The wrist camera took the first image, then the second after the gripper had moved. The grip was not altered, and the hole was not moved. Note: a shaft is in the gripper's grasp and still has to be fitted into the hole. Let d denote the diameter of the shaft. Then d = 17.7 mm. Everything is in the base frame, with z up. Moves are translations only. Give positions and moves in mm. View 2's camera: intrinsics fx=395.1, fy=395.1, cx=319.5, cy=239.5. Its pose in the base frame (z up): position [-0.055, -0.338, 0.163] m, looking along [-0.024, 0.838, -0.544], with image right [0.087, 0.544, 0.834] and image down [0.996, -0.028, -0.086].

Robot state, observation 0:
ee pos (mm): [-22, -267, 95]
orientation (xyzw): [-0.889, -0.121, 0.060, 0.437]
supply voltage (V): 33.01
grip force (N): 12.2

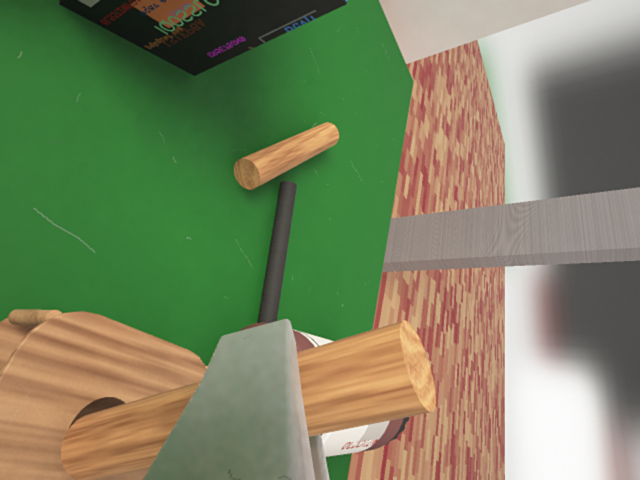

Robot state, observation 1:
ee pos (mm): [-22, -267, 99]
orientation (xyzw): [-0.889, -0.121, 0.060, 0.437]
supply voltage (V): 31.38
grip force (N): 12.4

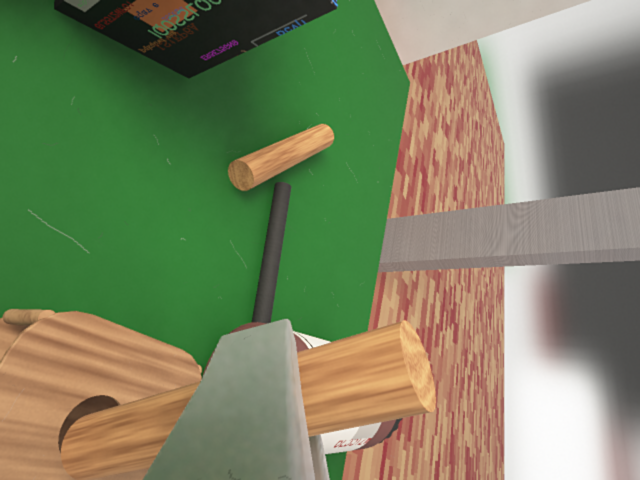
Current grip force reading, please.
12.4 N
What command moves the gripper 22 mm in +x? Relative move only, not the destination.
[22, 0, 0]
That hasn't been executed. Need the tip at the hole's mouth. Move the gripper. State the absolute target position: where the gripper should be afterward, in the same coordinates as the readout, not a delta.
[-23, -262, 90]
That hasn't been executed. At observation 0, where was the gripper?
[-22, -267, 95]
